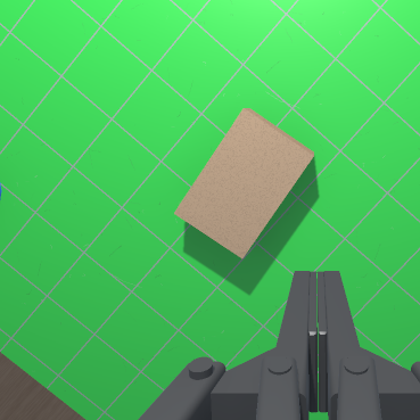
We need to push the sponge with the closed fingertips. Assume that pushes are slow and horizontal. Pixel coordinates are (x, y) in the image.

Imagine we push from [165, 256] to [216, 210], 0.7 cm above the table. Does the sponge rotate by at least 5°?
No
